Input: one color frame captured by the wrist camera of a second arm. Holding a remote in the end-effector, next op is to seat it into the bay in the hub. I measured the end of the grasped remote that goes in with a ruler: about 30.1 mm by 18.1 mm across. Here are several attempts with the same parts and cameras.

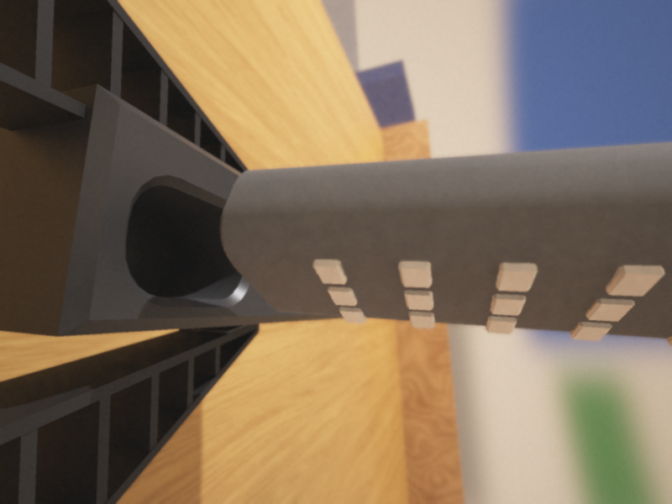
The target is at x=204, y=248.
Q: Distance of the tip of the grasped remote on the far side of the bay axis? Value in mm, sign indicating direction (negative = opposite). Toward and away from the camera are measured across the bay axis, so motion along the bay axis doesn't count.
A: +2.6

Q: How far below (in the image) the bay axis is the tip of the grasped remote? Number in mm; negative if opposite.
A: -0.1

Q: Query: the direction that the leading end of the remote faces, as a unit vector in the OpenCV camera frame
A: [-0.95, -0.01, 0.30]

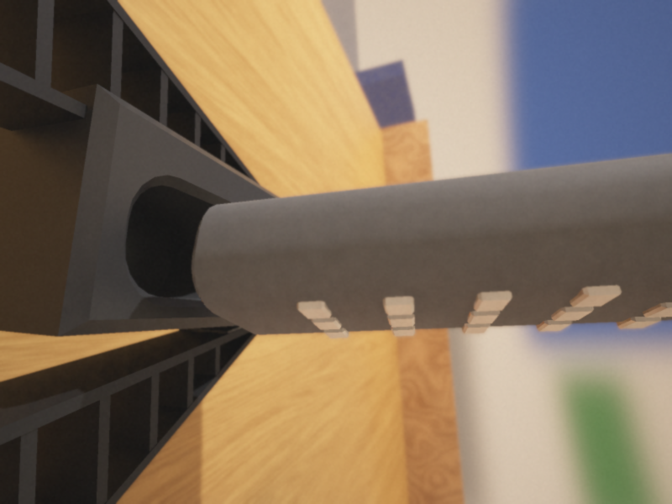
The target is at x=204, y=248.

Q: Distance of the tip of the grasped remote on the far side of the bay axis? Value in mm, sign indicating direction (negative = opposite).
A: -0.6

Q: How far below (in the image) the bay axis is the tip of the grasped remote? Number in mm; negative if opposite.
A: +5.2

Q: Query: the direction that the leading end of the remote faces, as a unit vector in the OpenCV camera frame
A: [-0.98, 0.08, 0.19]

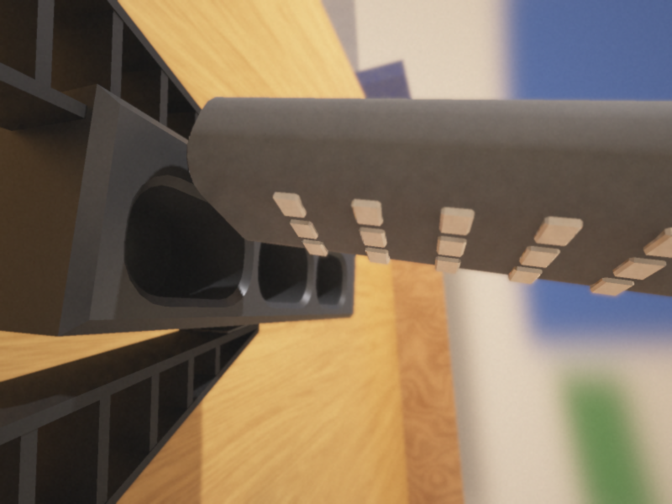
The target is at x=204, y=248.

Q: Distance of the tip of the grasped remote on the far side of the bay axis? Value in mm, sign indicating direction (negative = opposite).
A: +4.0

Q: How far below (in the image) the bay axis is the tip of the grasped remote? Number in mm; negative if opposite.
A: -13.3

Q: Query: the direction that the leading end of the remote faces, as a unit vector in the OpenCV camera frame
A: [-0.95, -0.13, 0.27]

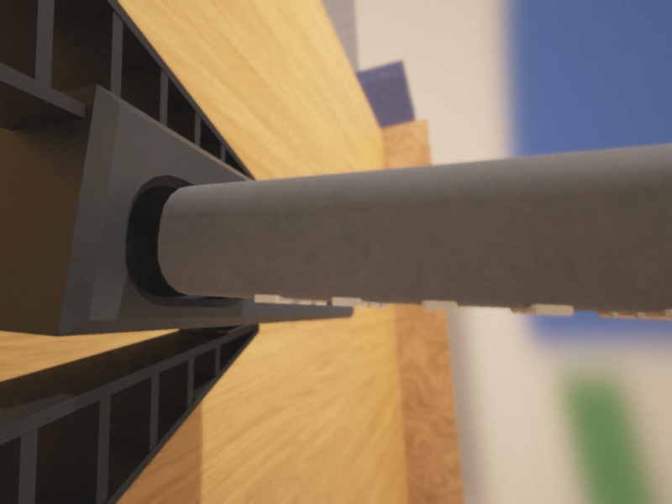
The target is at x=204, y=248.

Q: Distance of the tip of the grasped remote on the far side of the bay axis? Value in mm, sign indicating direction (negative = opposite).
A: 0.0

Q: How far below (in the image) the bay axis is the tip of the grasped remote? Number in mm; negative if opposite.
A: 0.0

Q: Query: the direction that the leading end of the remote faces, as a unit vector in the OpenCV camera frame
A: [-0.94, 0.01, 0.33]

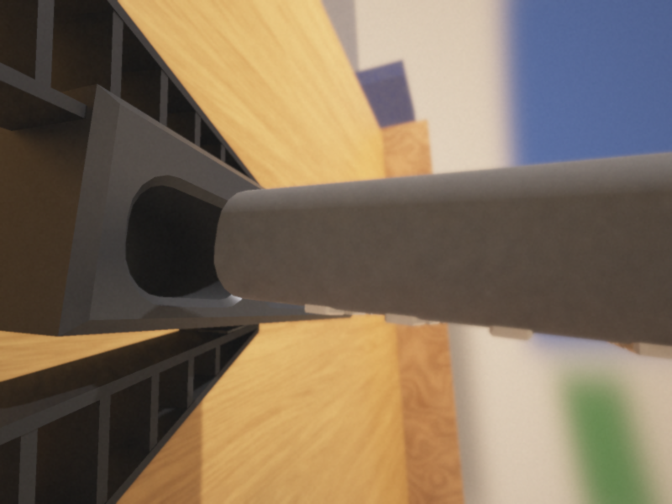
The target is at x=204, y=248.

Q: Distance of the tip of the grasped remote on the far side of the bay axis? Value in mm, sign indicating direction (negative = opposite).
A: +3.3

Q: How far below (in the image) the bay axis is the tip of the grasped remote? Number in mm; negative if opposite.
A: +0.8

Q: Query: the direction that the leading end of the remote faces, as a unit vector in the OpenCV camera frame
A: [-0.86, -0.02, 0.51]

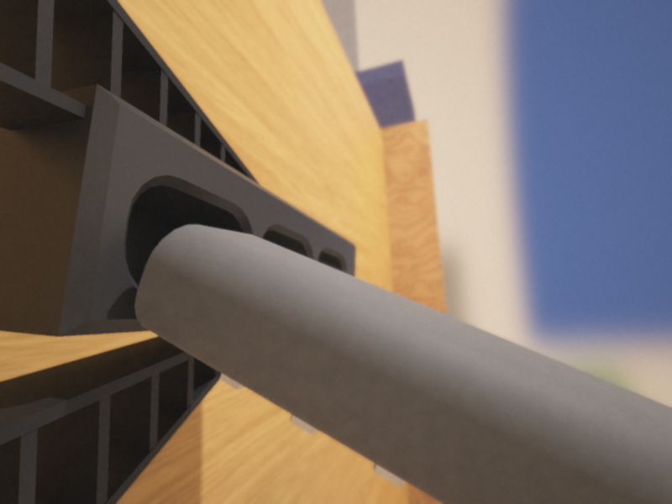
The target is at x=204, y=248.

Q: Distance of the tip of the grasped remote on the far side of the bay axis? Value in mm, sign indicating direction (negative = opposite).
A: -3.0

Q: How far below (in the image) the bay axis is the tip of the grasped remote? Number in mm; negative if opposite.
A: +5.0

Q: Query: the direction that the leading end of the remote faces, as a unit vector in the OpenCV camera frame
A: [-0.88, -0.35, 0.33]

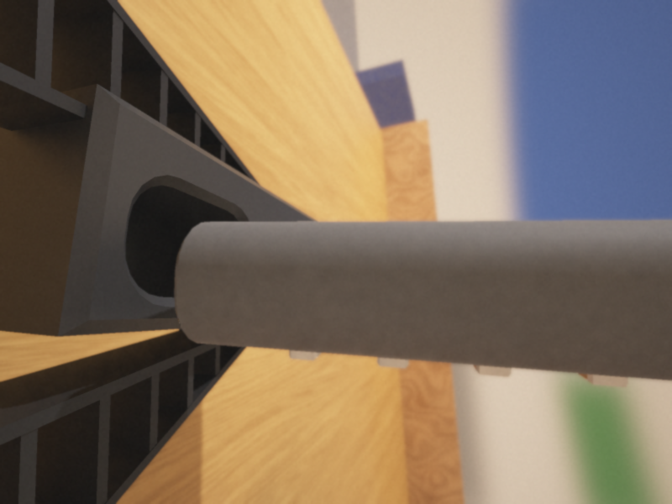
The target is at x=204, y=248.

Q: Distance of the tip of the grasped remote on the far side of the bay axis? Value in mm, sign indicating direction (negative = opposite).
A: -4.1

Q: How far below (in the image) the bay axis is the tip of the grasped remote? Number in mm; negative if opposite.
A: +5.7

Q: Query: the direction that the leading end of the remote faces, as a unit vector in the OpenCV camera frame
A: [-0.97, -0.01, 0.22]

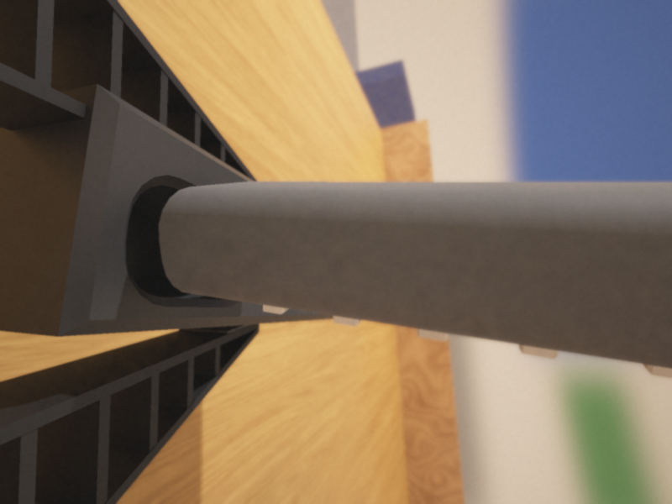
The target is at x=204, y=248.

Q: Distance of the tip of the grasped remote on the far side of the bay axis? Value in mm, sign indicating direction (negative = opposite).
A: +0.7

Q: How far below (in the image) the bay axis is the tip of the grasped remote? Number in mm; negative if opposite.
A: -3.0

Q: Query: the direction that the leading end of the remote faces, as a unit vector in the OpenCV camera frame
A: [-0.92, -0.08, 0.38]
